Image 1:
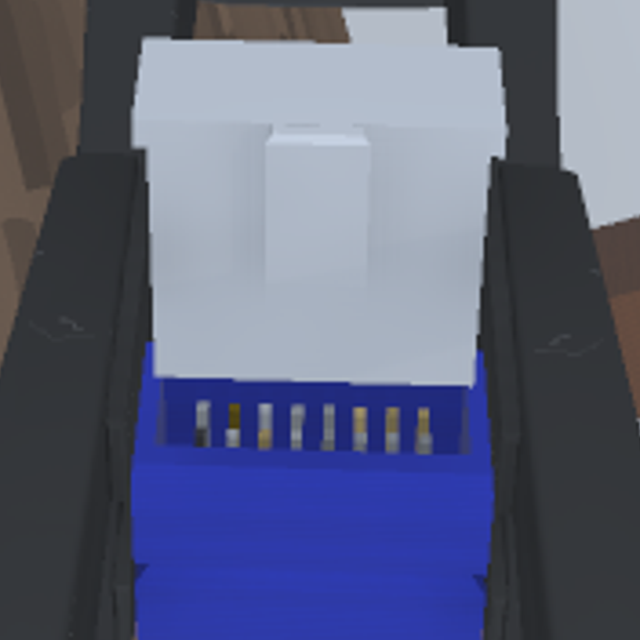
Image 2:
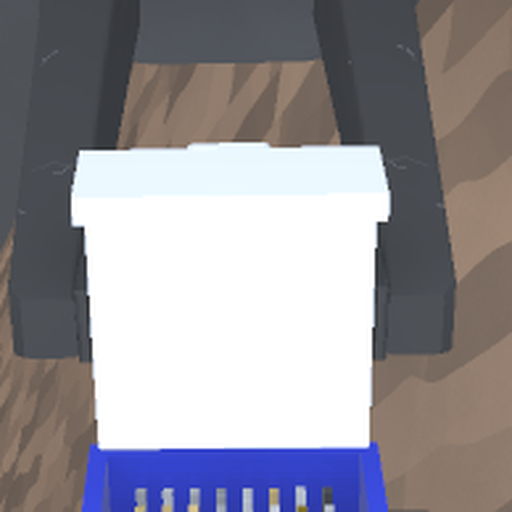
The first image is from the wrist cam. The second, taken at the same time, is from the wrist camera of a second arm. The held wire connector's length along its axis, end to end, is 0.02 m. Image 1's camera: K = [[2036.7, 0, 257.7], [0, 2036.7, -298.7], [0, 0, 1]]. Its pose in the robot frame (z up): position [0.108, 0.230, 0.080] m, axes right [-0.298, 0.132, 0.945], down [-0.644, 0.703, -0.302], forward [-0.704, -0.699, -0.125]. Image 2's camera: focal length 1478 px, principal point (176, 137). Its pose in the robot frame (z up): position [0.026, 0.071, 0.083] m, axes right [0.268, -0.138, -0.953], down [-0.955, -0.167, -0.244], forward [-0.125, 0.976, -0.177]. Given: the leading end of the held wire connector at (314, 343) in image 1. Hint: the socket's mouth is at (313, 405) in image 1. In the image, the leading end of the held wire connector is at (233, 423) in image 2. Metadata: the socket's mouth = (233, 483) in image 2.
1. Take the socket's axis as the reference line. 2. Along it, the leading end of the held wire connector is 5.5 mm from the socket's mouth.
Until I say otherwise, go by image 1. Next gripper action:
It's lined up and straight, so slide it straight in.

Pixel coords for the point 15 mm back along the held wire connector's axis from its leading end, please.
(318, 156)

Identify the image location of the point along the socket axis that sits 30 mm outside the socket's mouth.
(320, 25)

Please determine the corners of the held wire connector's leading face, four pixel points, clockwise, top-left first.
(163, 299), (467, 308), (473, 390), (155, 380)

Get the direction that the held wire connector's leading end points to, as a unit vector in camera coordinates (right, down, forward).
[0.00, 0.87, 0.49]

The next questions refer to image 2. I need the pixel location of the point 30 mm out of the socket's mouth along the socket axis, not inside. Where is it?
(228, 116)

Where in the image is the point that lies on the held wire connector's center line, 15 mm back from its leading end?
(230, 243)

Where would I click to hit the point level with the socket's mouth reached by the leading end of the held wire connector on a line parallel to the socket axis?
(233, 483)

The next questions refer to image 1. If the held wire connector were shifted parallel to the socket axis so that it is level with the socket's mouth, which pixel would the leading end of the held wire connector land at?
(313, 405)
